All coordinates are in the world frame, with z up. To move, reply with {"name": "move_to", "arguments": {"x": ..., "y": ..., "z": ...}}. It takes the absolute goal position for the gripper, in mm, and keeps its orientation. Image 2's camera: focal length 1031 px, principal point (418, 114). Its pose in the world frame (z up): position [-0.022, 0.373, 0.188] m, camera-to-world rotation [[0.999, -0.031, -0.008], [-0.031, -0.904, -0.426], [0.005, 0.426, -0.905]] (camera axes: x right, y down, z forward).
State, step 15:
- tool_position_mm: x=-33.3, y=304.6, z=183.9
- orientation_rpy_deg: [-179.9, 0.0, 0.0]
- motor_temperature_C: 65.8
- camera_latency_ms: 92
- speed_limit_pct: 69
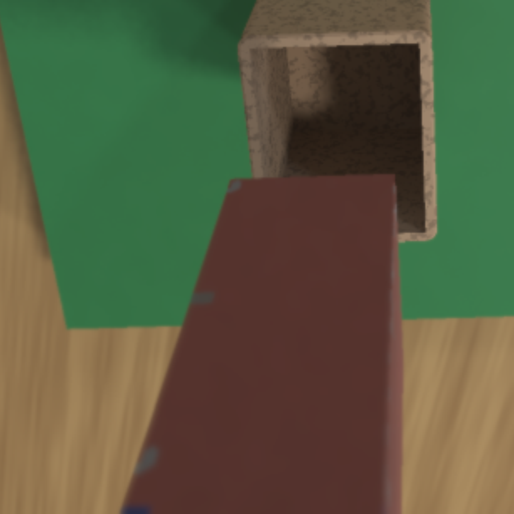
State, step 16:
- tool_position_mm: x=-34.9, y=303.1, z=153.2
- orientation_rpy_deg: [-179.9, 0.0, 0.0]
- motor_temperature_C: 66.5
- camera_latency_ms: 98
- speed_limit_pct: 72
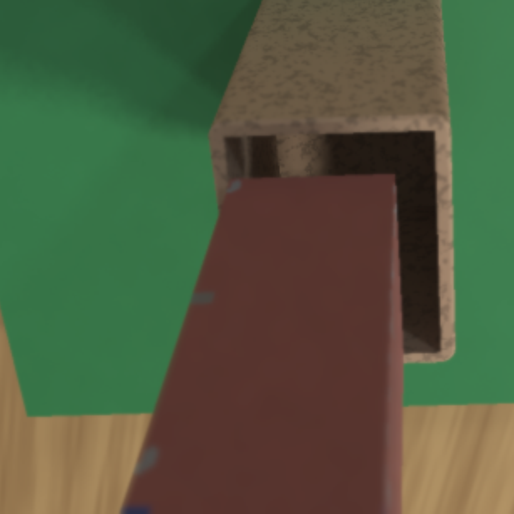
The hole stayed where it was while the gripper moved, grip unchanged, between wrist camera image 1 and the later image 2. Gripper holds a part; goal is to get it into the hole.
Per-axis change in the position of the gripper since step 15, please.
x=-1.6, y=-1.5, z=-30.7
